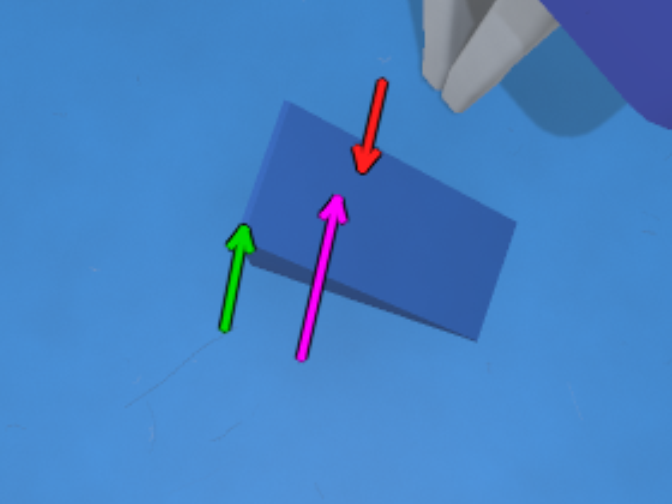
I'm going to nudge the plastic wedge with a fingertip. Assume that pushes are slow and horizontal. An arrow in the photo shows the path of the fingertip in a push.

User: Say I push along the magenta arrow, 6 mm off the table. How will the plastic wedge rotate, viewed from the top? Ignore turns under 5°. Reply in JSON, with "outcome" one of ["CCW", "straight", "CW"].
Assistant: {"outcome": "CW"}
